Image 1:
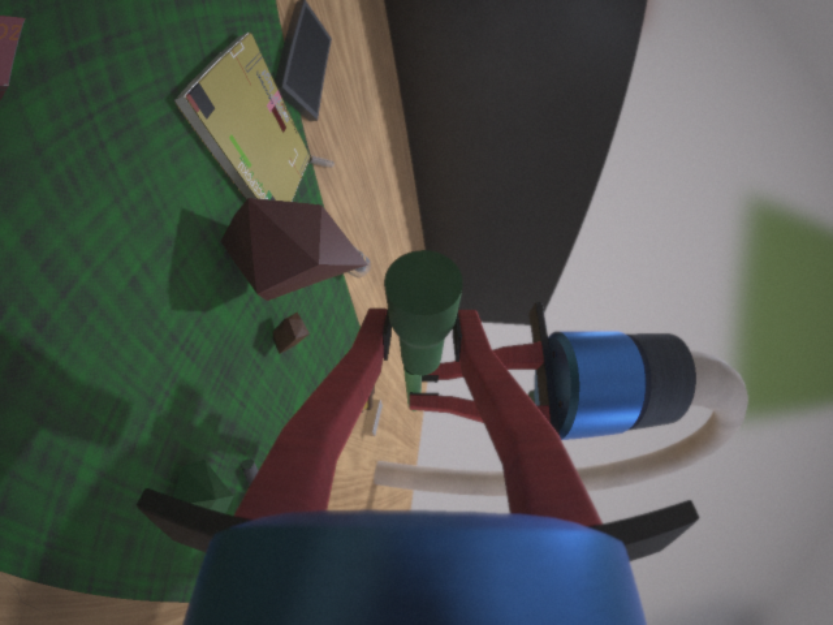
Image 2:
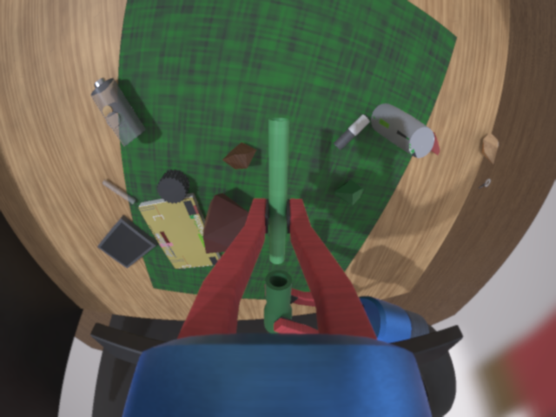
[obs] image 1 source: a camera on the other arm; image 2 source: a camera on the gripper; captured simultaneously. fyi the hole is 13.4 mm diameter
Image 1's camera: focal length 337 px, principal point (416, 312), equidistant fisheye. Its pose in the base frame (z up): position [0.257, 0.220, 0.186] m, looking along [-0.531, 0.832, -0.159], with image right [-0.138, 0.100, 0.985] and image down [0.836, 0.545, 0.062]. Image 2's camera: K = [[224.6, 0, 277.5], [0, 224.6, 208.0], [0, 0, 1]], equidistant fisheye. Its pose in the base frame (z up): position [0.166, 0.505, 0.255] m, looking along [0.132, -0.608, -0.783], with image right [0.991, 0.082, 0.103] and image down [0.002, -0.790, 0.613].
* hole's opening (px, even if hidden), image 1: (421, 356)
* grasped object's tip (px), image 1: (412, 365)
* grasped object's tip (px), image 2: (277, 258)
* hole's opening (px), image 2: (278, 279)
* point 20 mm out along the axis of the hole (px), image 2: (278, 260)
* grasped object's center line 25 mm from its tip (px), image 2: (277, 230)
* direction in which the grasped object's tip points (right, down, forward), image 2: [-0.01, 0.85, 0.53]
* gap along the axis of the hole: 17.5 mm
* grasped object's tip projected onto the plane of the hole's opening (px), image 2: (276, 275)
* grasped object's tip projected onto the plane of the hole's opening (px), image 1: (412, 353)
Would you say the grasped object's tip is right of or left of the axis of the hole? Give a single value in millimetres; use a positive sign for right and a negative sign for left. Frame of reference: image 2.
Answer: -1.3
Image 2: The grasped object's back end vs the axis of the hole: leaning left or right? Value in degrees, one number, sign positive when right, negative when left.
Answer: 0
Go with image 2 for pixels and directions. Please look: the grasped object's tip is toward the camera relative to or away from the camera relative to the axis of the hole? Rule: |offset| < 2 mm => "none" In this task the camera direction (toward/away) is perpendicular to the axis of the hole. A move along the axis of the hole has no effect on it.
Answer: away
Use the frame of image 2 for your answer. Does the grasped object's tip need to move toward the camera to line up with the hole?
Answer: yes
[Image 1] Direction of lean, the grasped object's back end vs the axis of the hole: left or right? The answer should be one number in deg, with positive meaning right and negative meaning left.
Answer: 0
